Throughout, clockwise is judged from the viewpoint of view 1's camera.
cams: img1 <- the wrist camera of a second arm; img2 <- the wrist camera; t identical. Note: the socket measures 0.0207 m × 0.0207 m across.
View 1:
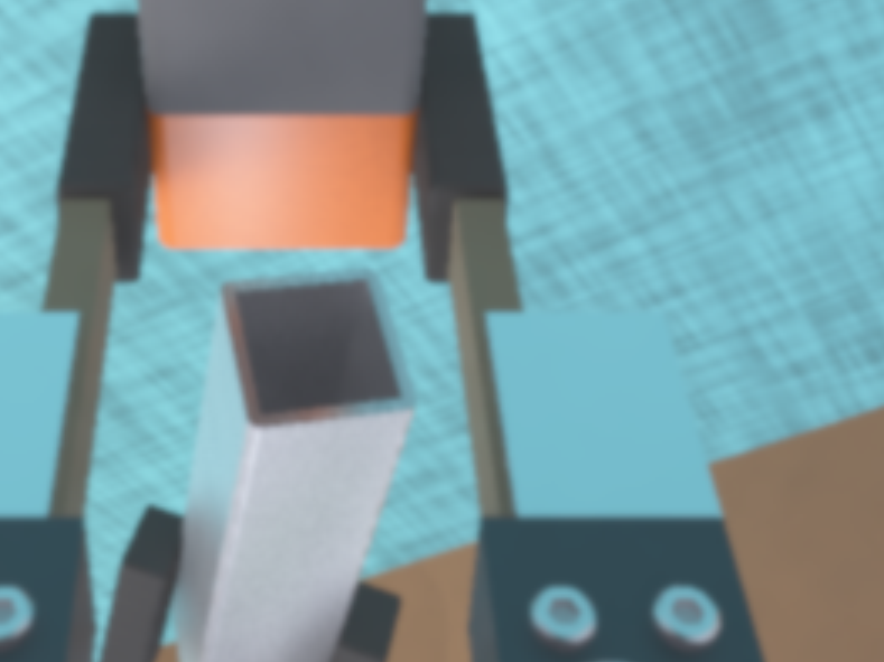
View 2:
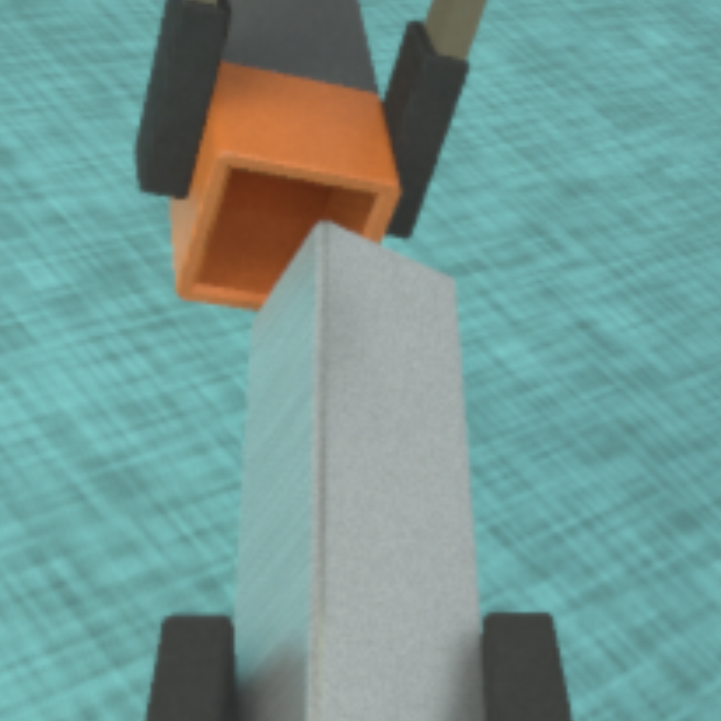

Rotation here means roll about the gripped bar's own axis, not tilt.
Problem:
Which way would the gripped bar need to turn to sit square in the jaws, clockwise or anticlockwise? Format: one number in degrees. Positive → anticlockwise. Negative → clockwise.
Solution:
-29

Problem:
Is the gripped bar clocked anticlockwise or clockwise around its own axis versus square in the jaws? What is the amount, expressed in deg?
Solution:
29 degrees anticlockwise
